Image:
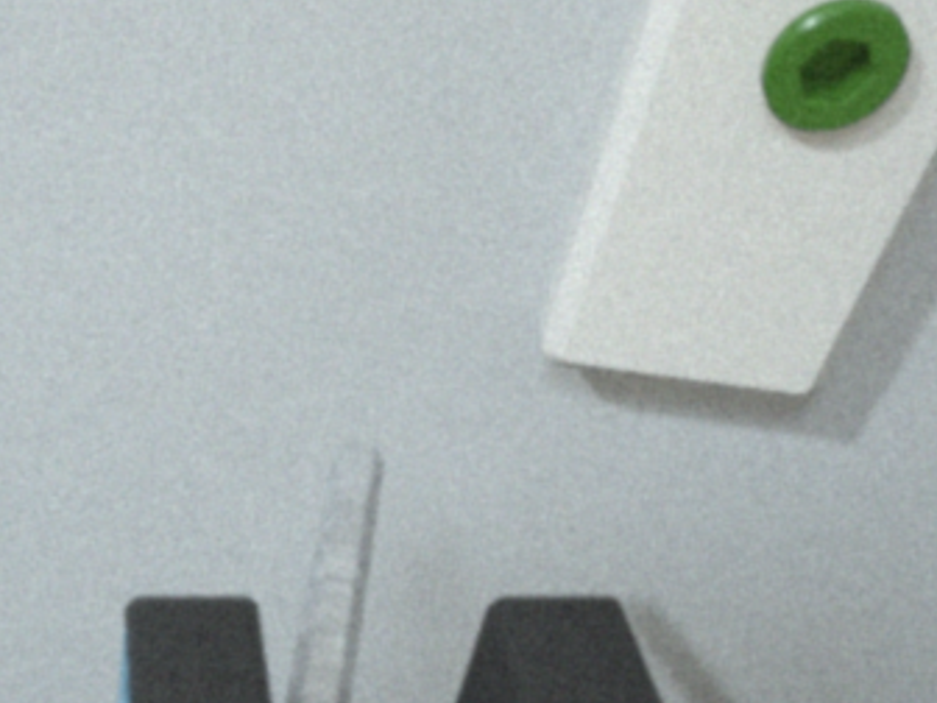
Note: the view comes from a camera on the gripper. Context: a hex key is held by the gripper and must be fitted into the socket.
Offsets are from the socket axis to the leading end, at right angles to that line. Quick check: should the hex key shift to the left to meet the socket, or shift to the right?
It should shift to the right.
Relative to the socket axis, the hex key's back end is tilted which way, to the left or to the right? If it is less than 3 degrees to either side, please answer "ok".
ok
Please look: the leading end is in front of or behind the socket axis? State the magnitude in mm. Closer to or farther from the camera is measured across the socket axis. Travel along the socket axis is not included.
Behind, 17.1 mm
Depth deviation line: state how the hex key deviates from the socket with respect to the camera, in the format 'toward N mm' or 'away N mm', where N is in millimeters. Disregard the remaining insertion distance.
away 17.1 mm
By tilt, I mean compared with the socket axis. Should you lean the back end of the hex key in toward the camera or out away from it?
away
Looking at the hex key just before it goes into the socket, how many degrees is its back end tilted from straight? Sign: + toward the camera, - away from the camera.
+3°
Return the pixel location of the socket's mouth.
(836, 73)
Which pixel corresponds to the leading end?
(358, 458)
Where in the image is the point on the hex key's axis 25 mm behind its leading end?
(324, 661)
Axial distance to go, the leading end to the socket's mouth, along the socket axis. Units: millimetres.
19.9 mm
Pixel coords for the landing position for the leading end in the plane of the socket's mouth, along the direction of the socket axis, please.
(377, 328)
